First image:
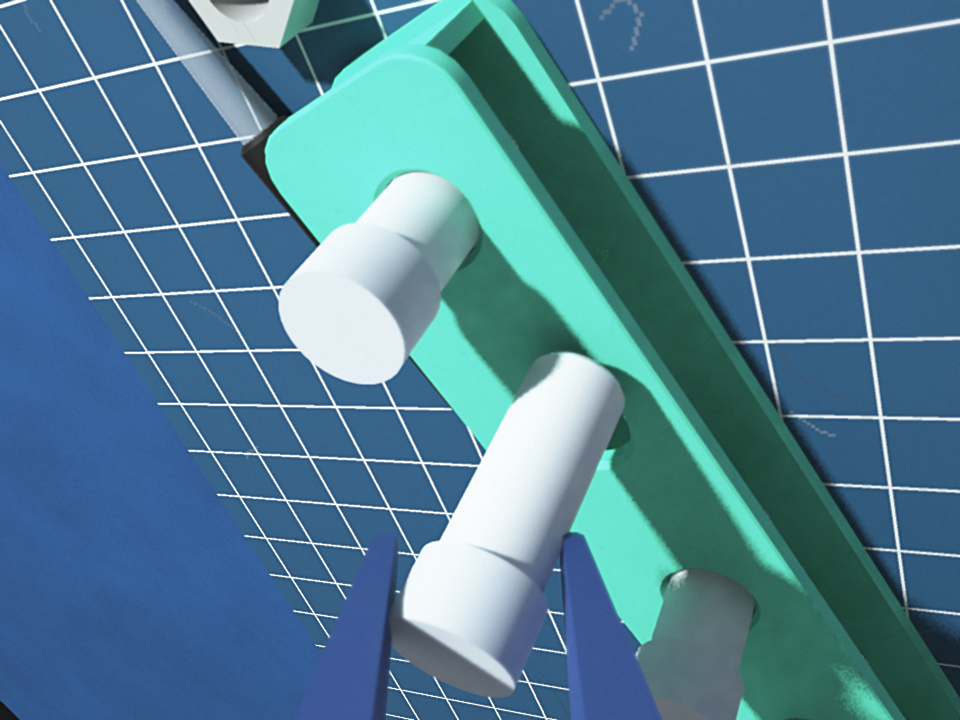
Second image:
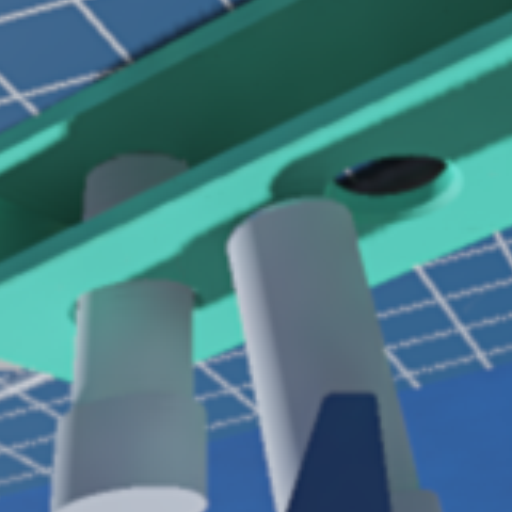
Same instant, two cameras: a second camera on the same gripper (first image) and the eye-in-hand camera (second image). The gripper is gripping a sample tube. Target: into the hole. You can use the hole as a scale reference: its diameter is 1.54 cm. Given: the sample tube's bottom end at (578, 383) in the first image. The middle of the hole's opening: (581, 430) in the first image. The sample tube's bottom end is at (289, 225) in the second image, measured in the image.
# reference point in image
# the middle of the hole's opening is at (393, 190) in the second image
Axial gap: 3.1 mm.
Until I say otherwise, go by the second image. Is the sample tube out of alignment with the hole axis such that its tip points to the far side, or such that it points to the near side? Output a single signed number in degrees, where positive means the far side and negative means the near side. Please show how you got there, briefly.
Tip at (289, 225)
10 mm back along its center line: (306, 303)
If it were straight, that would be at (293, 304)
The difference has a component of 1.4 px to the far side
At about 3.66 px/mm, that's 1.4 / 3.66 = 0.4 mm
Its rear end leans asin(0.4 / 10) = 2° that way, so its tip points to the near side
Final answer: -2
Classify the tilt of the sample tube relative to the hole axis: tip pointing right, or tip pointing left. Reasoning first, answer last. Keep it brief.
Tip at (289, 225)
10 mm back along its center line: (306, 303)
If it were straight, that would be at (293, 304)
The difference has a component of 13.1 px right
At about 8.83 px/mm, that's 13.1 / 8.83 = 1.5 mm
Its rear end leans asin(1.5 / 10) = 9° that way, so its tip points left
Final answer: Left
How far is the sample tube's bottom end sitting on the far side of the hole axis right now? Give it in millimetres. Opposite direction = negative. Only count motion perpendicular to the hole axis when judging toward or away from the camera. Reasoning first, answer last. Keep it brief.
The second image: tip at (289, 225), hole at (393, 190)
The first image: tip at (578, 383), hole at (581, 430)
Let g be the gap along the axis, d the offset away from the second image's camera, and s the offset to the right in the second image
s ≈ -12.9 mm
In the second image it looks 2.2 mm out along the axis: 0.88 g + 0.47 d + 0.02 s = 2.2
In the first image it looks -3.3 mm across the axis (right is positive): -0.96 d + 0.29 s = -3.3
Solving: g = 3.0 mm, d = -0.5 mm
Final answer: -0.5
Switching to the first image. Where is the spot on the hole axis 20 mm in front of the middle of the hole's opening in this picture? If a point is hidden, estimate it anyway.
(537, 523)
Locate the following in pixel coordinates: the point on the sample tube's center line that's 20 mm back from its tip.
(527, 491)
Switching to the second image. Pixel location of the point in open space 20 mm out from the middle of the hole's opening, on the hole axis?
(411, 348)
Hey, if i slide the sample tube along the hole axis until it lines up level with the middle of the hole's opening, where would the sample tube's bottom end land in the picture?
(288, 202)
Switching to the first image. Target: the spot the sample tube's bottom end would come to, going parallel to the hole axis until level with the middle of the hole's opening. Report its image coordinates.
(585, 370)
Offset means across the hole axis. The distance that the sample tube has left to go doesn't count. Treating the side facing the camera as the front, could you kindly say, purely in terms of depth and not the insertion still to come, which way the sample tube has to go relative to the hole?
Toward the back
